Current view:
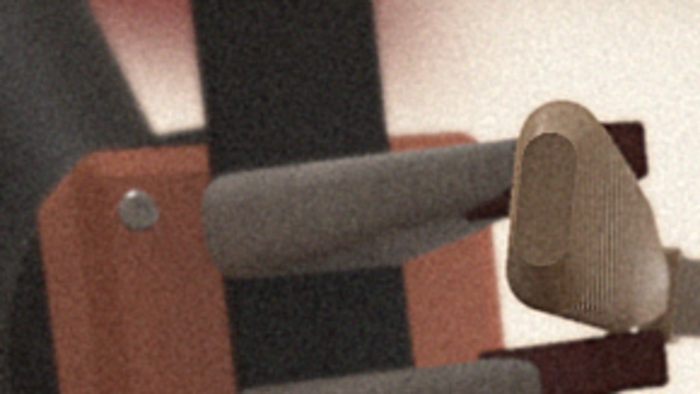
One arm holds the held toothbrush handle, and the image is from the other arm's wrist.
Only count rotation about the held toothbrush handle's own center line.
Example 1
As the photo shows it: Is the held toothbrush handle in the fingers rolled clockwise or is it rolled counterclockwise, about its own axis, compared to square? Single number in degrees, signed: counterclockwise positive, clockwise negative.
-11.8

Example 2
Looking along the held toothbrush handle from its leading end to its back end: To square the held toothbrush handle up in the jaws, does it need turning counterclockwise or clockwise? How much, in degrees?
Counterclockwise, 11.8 degrees
